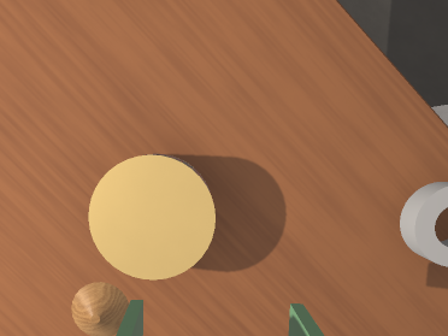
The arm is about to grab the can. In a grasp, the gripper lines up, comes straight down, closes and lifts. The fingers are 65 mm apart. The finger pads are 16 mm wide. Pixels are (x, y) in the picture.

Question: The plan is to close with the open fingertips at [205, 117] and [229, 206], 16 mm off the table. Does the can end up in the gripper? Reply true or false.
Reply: false
